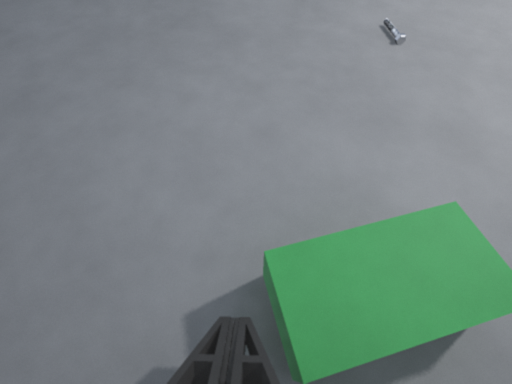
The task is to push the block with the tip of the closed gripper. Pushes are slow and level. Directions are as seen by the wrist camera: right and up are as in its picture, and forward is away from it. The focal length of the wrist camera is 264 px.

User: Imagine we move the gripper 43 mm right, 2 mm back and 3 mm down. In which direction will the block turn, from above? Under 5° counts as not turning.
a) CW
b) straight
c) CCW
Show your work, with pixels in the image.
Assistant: The push goes from [235, 326] to [338, 335].
In the image, it goes mostly right.
The center of mass is at [377, 286]. Projected to the push's height, it's at [383, 282].
The push's line passes below the center of mass.
Pushing right, below the center of mass, turns it counterclockwise.
Answer: c

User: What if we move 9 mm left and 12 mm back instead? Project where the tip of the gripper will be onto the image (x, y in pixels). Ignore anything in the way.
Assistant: [208, 342]

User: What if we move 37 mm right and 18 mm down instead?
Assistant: [323, 369]
